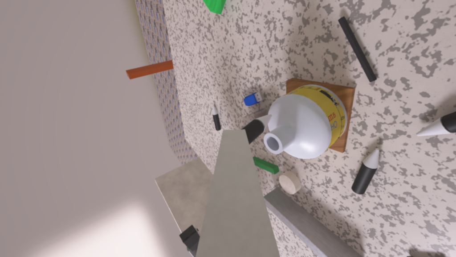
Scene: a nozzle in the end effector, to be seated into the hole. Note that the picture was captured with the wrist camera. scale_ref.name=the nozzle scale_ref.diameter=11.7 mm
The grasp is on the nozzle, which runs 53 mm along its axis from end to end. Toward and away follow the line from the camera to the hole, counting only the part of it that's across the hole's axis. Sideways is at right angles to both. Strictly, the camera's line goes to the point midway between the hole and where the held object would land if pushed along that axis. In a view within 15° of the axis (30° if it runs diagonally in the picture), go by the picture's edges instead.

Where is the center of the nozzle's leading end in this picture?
(270, 115)
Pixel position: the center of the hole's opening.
(272, 143)
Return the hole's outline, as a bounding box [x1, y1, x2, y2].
[266, 136, 279, 150]
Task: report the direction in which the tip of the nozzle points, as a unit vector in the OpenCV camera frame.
[0.66, -0.49, 0.57]
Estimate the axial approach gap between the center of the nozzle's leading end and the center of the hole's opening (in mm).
1.3 mm
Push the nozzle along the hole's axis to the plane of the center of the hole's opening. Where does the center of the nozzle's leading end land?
(271, 114)
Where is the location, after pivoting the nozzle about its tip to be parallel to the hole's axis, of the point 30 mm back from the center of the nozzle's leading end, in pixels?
(243, 130)
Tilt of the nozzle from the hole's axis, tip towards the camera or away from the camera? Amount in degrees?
away, 2°
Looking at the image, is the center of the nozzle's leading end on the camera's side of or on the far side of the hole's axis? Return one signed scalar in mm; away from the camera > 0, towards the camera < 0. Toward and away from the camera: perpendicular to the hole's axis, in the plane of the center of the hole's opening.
-18.4
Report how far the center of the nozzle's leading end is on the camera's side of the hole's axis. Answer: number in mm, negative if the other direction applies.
18.4
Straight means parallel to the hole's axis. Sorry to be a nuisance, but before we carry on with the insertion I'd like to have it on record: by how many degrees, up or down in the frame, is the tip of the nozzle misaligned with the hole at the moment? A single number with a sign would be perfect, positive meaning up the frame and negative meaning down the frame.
+7°
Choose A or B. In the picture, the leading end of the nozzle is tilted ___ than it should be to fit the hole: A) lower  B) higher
B
